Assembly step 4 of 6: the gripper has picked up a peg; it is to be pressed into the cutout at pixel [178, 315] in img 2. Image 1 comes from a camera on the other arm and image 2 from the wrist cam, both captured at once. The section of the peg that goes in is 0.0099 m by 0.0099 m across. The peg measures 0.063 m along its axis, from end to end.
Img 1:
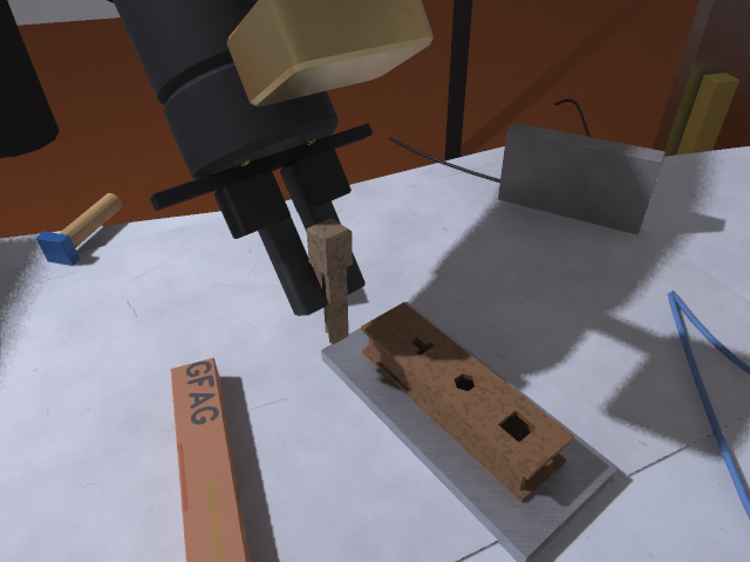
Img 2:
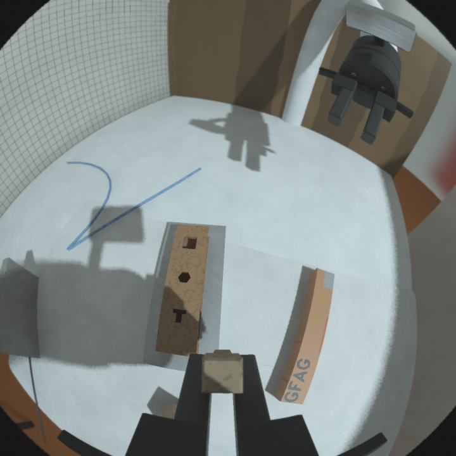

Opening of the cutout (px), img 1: (420, 344)
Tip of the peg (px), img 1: (334, 335)
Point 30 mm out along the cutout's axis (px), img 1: (421, 300)
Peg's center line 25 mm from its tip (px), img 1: (332, 297)
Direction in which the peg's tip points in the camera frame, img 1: [0.00, 0.79, 0.61]
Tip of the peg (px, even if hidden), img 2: (222, 356)
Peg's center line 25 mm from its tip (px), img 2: (222, 361)
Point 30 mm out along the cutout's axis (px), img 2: (169, 310)
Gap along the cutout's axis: 7 mm
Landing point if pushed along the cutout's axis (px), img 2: (222, 355)
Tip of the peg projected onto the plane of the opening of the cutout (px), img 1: (335, 345)
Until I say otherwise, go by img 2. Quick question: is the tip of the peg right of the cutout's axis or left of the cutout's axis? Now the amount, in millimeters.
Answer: 32 mm right
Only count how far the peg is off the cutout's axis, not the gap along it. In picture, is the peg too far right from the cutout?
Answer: Yes
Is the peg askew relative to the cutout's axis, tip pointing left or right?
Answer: Right
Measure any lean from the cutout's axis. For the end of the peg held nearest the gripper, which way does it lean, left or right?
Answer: left
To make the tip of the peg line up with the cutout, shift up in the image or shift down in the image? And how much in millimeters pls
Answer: 28 mm up
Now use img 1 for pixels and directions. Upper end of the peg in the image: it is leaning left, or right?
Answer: right
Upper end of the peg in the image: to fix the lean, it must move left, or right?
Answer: left
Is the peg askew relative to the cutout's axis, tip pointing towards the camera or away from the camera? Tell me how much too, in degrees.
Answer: 2° towards
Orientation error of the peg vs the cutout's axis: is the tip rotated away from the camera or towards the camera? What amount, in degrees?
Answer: 2° towards
